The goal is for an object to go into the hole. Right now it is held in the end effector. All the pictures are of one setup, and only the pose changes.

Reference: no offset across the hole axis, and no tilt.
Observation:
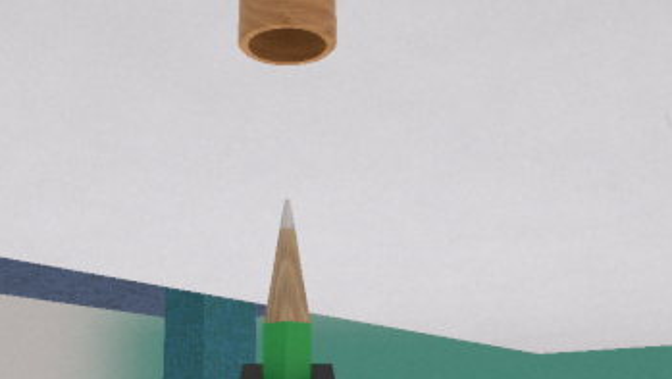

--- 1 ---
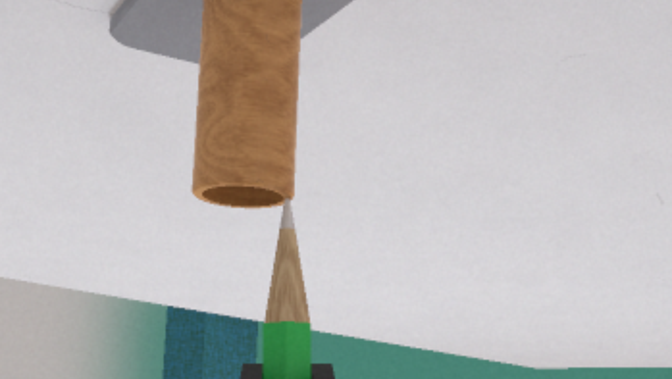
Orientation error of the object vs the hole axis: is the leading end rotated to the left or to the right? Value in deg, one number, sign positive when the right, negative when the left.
-2
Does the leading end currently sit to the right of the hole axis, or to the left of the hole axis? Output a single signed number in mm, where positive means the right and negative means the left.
8
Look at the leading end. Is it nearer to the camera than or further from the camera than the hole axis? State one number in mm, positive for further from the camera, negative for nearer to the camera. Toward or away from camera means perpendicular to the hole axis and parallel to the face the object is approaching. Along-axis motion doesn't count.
0
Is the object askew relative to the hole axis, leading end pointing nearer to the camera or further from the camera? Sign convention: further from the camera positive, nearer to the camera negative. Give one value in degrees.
1
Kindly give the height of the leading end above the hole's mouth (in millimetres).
0 mm

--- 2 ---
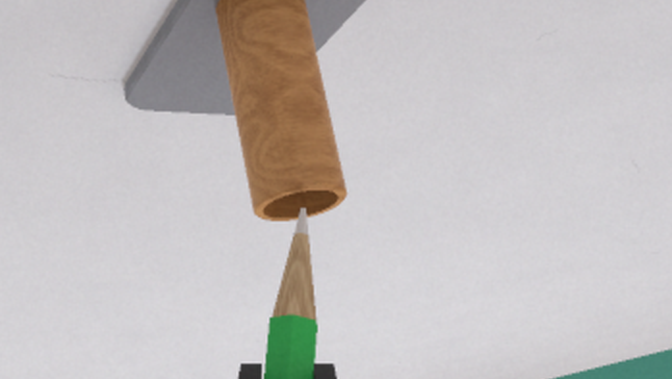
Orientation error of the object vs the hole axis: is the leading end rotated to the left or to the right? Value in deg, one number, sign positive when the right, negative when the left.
15
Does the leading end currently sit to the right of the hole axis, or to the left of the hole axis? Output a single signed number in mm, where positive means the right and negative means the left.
0
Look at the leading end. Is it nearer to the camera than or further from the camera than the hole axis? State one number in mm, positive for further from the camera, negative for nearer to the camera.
-4
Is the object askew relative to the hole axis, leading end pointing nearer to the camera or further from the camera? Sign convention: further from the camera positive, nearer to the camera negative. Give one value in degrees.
9
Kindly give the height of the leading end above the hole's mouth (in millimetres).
2 mm

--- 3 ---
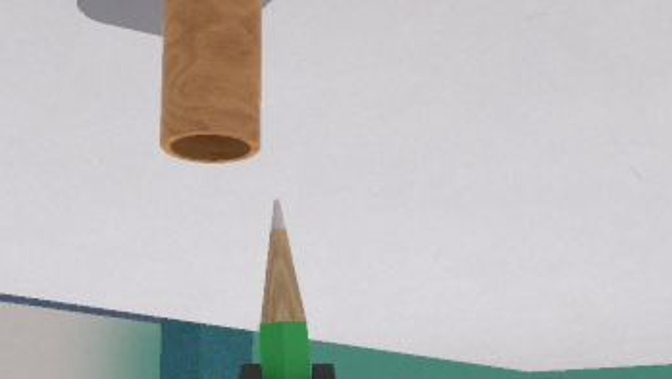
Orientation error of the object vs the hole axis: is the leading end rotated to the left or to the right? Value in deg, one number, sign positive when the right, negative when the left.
-3
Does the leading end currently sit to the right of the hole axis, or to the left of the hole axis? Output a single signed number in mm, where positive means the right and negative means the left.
11
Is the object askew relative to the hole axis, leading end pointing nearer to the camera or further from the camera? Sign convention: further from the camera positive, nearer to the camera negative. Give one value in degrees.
0
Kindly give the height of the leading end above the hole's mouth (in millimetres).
9 mm

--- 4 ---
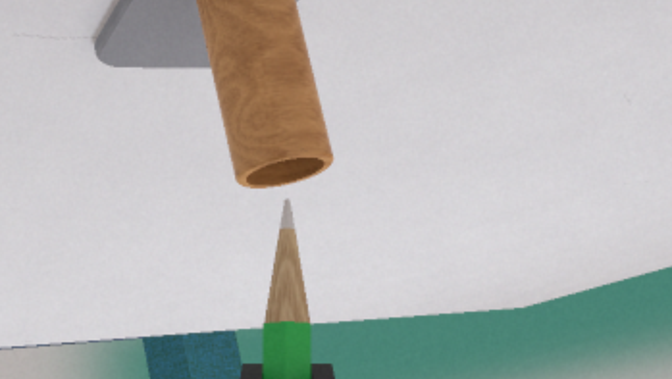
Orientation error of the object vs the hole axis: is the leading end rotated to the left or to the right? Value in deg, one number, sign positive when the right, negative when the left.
12
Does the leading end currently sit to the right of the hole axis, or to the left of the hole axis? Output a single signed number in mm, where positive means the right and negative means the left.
-1
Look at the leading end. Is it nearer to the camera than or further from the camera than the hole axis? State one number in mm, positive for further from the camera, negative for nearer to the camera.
-2
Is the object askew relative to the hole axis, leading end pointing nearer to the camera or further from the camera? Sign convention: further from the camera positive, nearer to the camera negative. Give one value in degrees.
2
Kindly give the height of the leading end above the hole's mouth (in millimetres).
5 mm

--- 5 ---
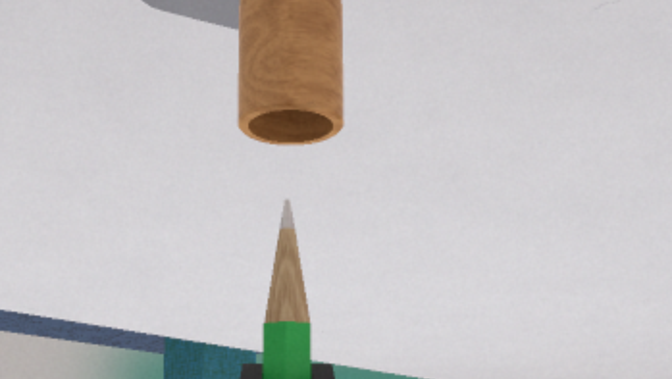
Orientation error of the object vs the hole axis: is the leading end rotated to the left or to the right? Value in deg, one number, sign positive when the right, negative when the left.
0
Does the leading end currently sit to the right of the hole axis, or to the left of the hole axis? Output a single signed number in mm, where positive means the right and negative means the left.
-1
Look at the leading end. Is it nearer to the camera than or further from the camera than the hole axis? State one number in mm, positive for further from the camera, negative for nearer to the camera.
9
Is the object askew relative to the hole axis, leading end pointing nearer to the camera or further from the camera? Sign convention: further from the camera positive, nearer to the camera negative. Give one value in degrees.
-2
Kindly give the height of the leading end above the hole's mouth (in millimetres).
10 mm

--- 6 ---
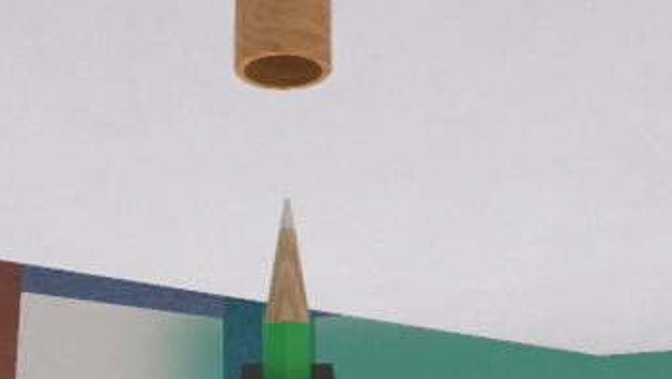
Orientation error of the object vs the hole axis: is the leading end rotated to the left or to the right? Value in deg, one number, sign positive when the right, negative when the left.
0
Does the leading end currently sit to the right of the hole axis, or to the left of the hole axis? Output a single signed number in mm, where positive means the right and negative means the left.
1
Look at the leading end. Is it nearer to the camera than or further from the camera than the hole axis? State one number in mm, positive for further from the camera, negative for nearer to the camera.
-1
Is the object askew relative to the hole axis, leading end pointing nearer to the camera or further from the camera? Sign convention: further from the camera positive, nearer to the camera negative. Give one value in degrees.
0
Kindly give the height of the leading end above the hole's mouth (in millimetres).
24 mm

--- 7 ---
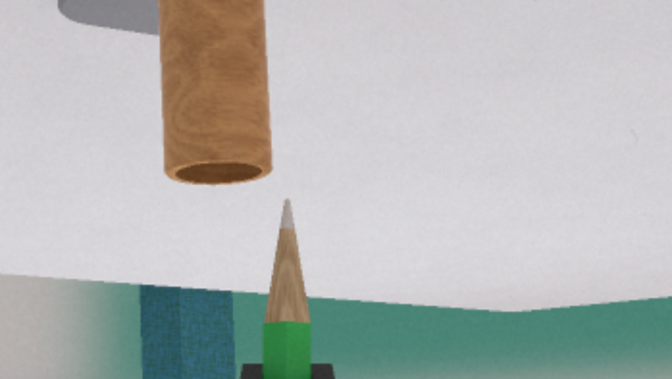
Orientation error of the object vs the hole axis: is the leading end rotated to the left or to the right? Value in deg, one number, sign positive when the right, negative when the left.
3
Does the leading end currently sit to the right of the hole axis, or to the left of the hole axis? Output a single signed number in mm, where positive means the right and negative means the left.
11
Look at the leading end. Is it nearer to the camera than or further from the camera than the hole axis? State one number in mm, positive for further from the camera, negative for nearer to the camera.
9
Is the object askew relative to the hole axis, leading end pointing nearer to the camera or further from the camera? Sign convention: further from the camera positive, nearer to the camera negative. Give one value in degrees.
4
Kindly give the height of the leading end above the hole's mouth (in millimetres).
3 mm
